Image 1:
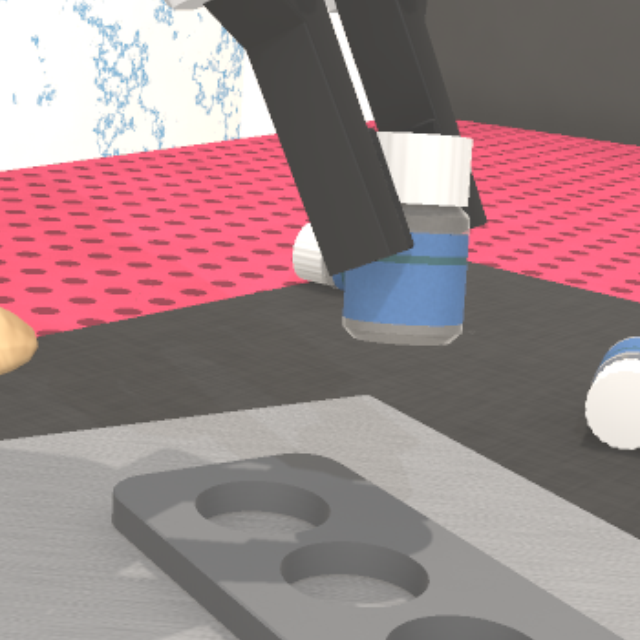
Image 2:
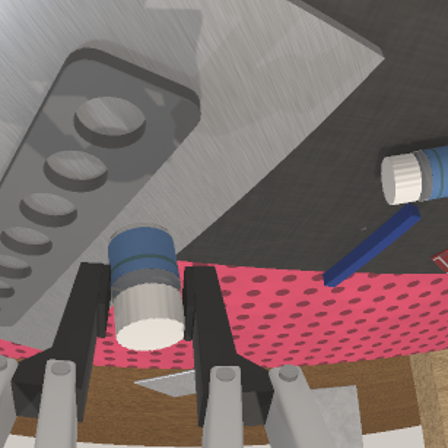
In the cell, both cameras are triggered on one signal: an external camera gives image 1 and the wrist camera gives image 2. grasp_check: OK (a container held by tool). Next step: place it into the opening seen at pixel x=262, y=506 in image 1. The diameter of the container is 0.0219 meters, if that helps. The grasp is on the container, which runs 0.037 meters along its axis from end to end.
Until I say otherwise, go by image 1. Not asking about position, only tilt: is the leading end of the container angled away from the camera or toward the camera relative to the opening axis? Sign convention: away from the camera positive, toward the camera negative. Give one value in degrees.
-10

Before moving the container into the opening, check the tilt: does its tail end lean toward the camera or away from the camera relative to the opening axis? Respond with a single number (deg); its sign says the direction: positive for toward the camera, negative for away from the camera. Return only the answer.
-10

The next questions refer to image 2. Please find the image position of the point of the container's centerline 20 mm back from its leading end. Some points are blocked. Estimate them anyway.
x=145, y=288

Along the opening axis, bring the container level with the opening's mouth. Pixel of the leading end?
x=143, y=161

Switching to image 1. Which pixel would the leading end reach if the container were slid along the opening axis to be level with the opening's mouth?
x=383, y=513

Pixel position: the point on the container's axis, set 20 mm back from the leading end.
x=408, y=229

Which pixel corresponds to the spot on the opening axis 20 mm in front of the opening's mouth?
x=270, y=406

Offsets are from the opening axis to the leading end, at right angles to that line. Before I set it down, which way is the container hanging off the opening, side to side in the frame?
Right

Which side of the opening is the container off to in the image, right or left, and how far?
Right, 22.9 mm

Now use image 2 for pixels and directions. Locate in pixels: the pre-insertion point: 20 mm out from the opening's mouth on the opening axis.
x=105, y=167

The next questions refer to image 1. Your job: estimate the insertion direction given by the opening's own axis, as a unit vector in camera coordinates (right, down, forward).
[-0.08, 0.95, 0.31]

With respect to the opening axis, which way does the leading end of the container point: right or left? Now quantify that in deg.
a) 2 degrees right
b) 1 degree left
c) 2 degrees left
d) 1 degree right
a

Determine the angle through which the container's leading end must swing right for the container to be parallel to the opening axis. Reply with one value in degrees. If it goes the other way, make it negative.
-2

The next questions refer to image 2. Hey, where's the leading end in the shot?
x=139, y=239

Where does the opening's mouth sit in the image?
x=109, y=123

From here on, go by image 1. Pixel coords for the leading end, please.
x=401, y=339

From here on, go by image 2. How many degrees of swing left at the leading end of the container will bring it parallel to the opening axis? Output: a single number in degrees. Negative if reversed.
-7

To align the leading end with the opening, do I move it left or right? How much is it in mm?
left, 13.2 mm

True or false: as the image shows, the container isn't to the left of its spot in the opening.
True
